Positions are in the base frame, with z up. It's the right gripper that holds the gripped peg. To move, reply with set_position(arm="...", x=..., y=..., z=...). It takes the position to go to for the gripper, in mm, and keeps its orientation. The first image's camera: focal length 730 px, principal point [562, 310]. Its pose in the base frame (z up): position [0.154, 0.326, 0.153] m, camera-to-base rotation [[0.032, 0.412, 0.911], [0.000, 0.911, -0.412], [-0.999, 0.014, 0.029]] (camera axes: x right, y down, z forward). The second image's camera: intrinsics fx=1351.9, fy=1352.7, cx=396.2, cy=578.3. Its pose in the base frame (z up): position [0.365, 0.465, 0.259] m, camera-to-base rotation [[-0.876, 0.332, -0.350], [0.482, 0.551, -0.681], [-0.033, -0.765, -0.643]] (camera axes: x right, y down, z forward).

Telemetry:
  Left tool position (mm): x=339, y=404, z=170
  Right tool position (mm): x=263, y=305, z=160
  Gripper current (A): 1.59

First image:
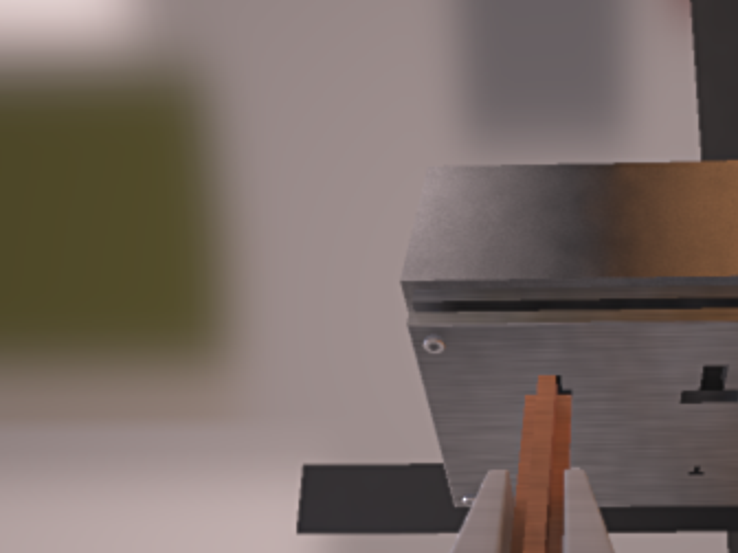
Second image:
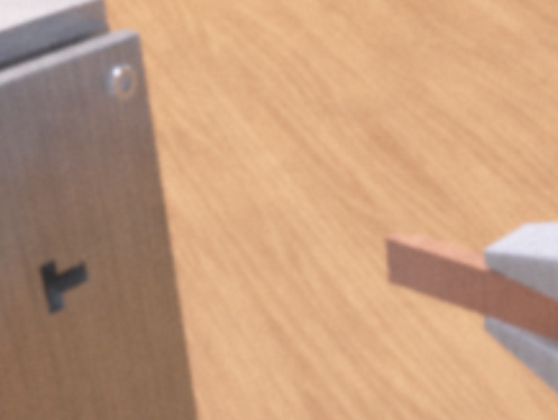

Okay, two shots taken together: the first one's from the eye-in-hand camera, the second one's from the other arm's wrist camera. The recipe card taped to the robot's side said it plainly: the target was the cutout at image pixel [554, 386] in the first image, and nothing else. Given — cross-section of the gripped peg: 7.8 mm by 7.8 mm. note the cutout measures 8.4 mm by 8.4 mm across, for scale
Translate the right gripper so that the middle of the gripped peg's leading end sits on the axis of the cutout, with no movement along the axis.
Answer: set_position(arm="right", x=302, y=319, z=161)
